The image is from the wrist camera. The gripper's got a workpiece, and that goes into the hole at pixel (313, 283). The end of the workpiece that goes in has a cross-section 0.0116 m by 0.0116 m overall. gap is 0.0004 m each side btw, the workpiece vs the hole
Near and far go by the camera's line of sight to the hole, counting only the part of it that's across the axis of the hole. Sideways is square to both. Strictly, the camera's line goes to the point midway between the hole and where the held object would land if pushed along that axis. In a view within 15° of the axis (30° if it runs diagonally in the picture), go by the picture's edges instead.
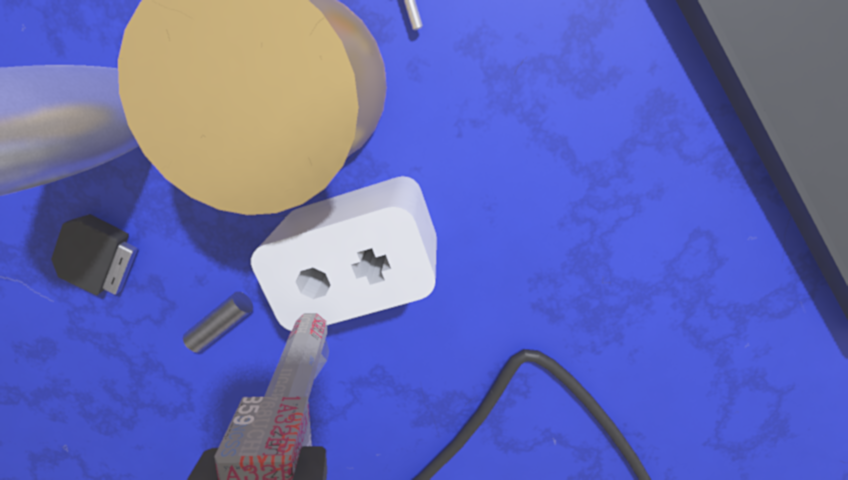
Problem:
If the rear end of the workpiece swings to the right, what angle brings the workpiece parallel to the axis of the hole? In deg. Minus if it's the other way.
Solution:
-3
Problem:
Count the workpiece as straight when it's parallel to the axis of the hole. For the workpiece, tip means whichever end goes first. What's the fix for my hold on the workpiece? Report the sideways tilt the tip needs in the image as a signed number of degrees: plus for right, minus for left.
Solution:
3°
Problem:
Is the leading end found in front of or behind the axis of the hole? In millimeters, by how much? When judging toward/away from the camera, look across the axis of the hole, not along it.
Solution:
Behind, 15 mm
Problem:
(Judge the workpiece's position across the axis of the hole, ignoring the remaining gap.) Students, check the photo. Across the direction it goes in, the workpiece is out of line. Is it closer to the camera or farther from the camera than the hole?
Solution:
Farther
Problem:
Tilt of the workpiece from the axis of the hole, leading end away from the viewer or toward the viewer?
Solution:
Away
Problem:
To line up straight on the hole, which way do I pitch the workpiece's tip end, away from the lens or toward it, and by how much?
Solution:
Toward the lens, 3°
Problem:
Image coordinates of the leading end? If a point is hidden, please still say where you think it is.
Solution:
(311,326)
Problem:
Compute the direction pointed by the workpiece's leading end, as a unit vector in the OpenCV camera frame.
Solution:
[-0.04, -0.34, 0.94]
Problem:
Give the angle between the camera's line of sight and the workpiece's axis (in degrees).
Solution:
31°
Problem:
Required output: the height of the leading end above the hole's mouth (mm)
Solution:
4 mm
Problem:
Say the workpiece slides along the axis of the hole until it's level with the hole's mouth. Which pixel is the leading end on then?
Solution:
(313,321)
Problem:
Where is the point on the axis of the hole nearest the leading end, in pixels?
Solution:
(310,288)
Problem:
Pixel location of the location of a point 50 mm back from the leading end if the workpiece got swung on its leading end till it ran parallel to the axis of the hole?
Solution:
(268,418)
